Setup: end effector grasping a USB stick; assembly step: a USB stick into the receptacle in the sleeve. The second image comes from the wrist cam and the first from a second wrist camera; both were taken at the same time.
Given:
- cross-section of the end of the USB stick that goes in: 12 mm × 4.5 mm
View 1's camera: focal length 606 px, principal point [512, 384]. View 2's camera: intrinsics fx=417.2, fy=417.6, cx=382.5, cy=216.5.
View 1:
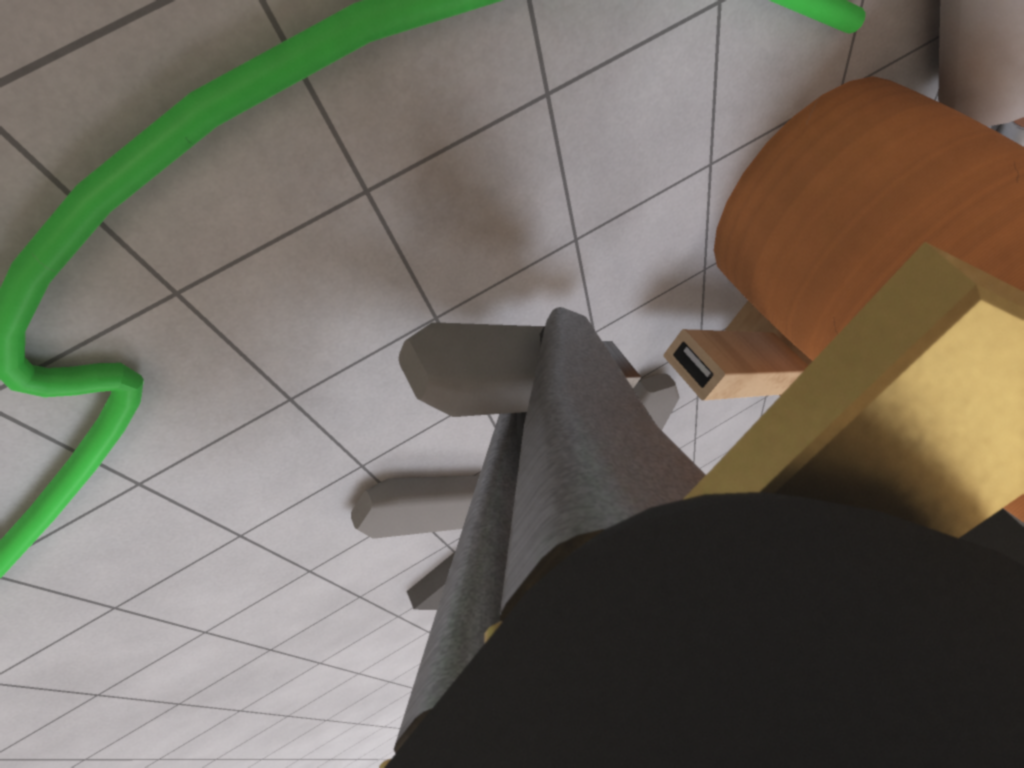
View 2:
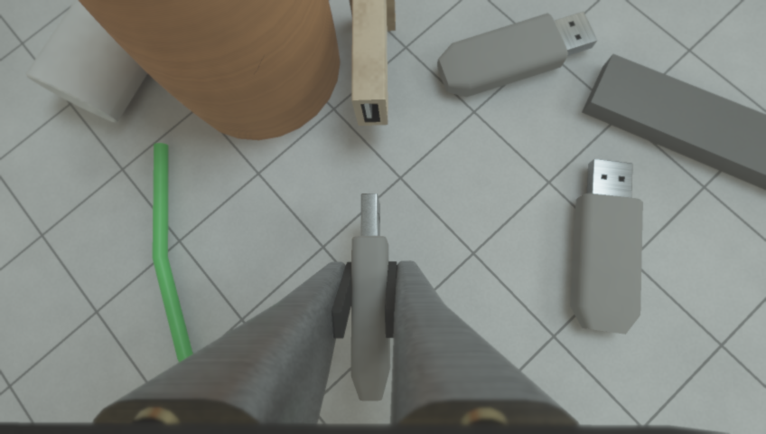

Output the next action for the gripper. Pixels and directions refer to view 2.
It's lined up and straight, so guide it straight in.
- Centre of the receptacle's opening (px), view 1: [692, 364]
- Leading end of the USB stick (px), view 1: [621, 365]
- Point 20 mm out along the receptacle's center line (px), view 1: [639, 365]
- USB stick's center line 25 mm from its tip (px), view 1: [535, 367]
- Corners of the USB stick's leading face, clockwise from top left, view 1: [612, 340], [642, 376], [631, 391], [602, 354]
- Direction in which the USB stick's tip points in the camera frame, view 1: [0.80, -0.03, 0.60]
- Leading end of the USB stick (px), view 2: [371, 198]
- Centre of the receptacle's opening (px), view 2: [371, 113]
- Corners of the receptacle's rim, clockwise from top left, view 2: [360, 103], [378, 103], [380, 122], [364, 122]
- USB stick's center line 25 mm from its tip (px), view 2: [371, 288]
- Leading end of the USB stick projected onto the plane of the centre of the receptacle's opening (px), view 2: [370, 113]
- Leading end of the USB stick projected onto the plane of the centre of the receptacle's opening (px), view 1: [693, 364]
